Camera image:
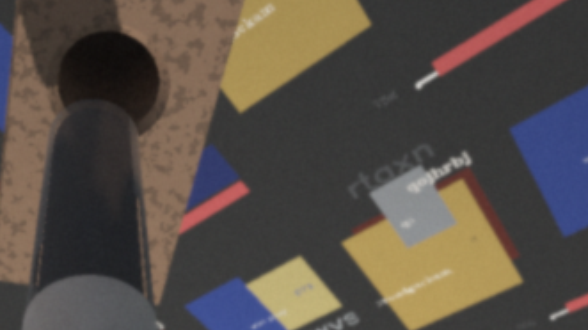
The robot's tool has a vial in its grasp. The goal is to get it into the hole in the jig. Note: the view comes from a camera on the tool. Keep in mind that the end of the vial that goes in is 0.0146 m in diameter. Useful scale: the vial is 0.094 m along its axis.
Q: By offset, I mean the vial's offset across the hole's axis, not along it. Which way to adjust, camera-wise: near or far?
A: Near.
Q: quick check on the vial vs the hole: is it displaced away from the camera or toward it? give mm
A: away from the camera, 6 mm
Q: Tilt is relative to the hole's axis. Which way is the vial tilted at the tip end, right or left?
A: Left
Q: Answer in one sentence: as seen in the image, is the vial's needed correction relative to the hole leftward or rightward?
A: Its needed correction is rightward.
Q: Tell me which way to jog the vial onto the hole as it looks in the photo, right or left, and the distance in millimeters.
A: Right, 2 millimeters
